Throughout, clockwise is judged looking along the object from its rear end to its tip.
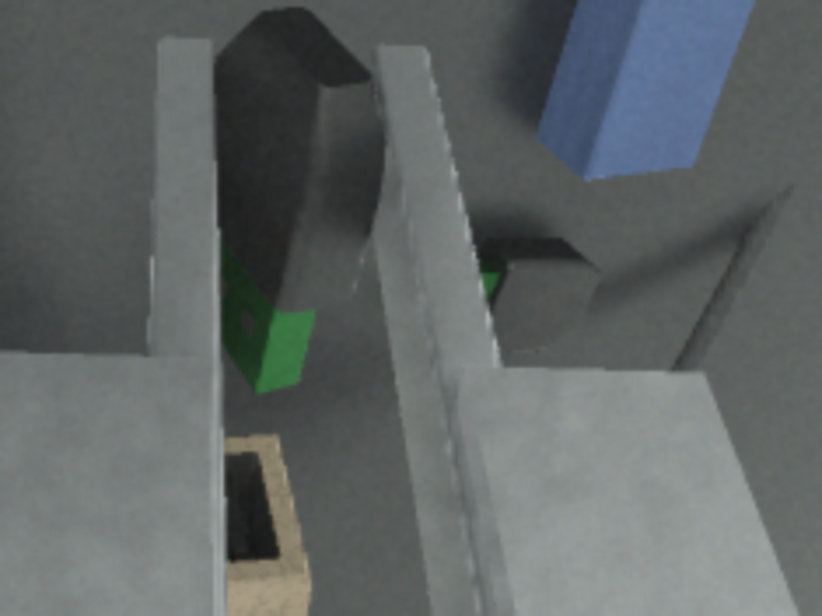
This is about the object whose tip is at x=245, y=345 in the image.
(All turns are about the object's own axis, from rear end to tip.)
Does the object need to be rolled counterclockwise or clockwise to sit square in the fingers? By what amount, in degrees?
clockwise, 26.5 degrees
